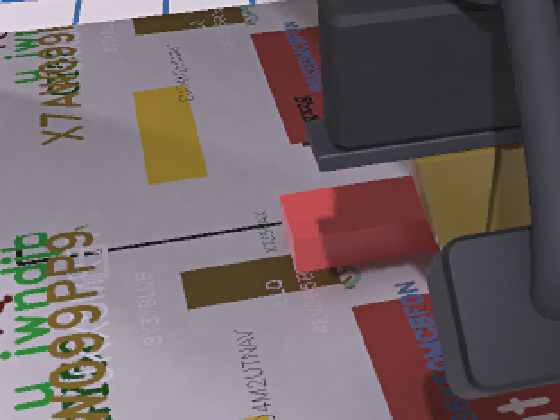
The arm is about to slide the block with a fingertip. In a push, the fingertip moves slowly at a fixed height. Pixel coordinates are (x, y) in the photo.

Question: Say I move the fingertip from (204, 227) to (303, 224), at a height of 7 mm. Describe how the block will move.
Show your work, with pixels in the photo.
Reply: In the photo, it goes mostly right.
The center of mass is at (379, 219).
The push's line passes through the center of mass.
Pushing right, through the center of mass, slides it with almost no turn.
Answer: It slides along with almost no turn.
